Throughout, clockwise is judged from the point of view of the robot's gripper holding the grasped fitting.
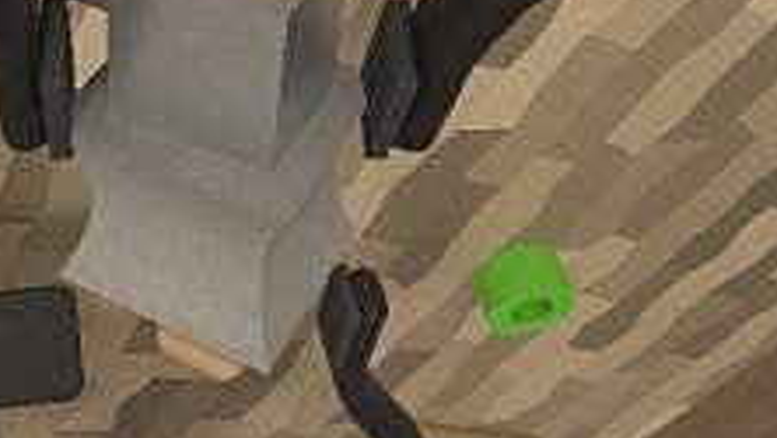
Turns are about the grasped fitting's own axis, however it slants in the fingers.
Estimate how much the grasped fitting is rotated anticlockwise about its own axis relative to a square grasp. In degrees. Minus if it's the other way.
-30.7

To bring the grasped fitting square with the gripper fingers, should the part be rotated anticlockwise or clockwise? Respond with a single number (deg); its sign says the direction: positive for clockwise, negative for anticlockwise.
-30.7
